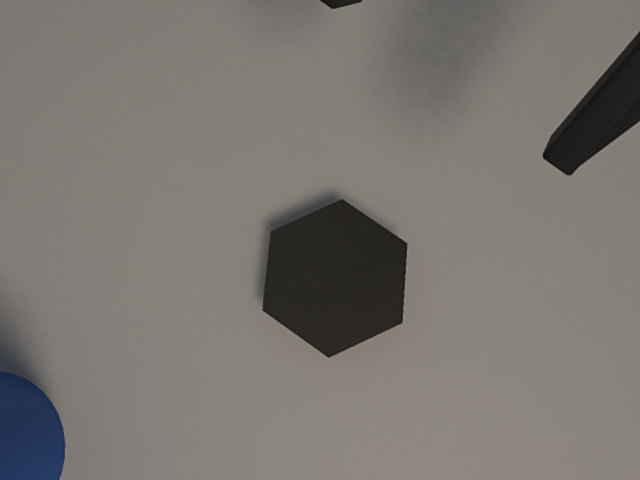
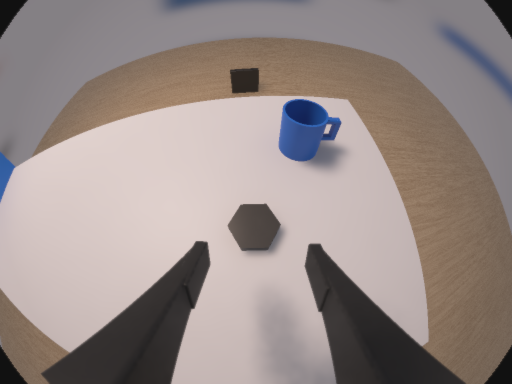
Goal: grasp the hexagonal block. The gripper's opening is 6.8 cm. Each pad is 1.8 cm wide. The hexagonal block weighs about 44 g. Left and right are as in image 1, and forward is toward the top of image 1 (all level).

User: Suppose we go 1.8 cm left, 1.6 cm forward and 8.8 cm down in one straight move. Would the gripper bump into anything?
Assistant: No.
